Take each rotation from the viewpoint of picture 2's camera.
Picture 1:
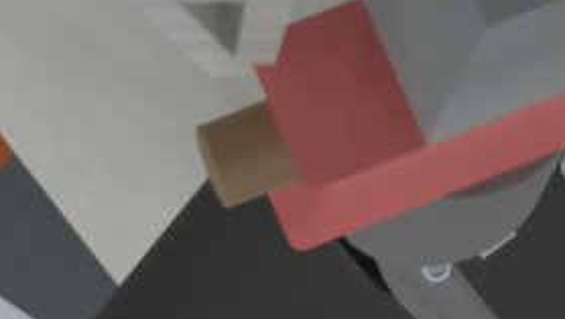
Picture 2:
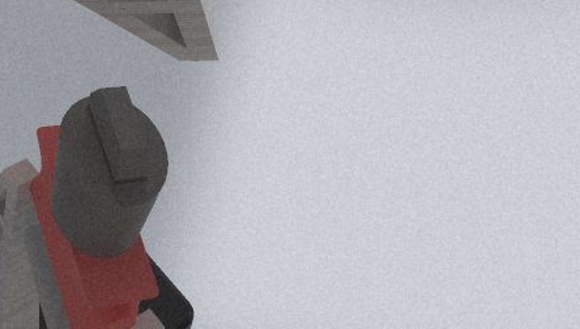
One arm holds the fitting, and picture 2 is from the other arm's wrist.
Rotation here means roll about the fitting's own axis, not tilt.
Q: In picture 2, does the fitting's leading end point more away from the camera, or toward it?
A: toward
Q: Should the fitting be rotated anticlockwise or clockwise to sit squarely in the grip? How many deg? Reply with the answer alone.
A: 20° anticlockwise
